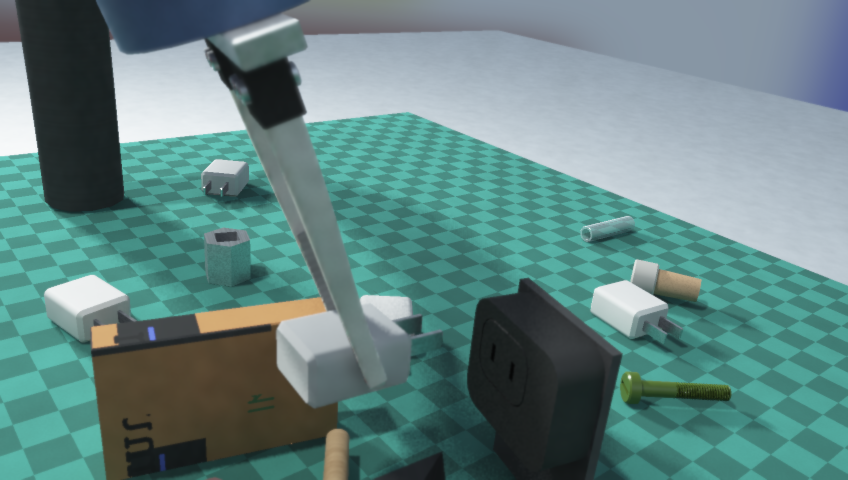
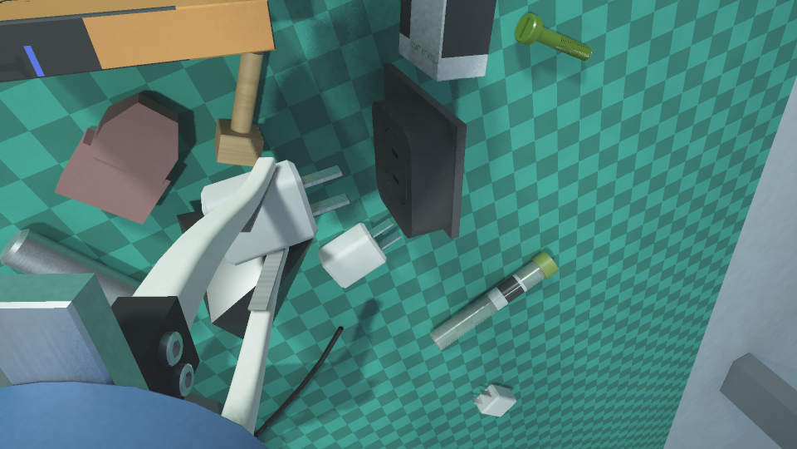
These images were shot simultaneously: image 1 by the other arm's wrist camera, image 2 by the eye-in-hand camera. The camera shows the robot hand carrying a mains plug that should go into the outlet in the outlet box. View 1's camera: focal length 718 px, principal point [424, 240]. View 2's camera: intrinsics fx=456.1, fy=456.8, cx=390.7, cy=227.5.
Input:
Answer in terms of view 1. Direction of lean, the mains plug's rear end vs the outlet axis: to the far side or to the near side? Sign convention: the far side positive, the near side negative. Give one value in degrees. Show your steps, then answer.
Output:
If it were straight, the mains plug would be seen about 65° from end-on
It's seen about 60° from end-on
Its rear end leans 65 - 60 = 5° to the near side, so its leading end points to the far side
=> -5
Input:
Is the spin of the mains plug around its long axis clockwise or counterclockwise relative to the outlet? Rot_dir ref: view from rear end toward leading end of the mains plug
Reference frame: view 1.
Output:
counterclockwise
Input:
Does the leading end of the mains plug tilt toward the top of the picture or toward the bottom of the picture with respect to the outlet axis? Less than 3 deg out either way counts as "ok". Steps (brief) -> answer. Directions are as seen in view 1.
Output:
Leading end at [431, 330]
50 mm back along its center line: [292, 364]
If it were straight, that would be at [286, 355]
The difference has a component of 10.4 px toward the bottom of the picture
At about 3.3 px/mm, that's 10.4 / 3.3 = 3.2 mm
Its rear end leans asin(3.2 / 50) = 4° that way, so its leading end points toward the top of the picture
=> up
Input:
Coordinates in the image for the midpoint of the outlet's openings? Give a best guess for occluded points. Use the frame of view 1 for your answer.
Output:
[502, 361]
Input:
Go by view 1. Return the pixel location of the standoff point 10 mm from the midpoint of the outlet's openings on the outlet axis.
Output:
[477, 366]
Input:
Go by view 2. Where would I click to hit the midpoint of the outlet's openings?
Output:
[395, 166]
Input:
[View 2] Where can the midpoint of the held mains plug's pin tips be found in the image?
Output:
[344, 184]
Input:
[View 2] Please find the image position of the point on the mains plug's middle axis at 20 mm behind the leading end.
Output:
[294, 201]
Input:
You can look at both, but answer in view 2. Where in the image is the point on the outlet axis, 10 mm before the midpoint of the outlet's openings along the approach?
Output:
[373, 171]
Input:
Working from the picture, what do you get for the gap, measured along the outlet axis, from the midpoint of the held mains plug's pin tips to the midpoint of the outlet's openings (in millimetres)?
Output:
26.5
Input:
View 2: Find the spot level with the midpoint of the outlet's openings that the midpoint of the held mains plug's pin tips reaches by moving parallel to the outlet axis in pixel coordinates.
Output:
[407, 169]
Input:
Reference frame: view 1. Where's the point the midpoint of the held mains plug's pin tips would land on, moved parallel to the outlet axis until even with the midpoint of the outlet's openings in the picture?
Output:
[498, 318]
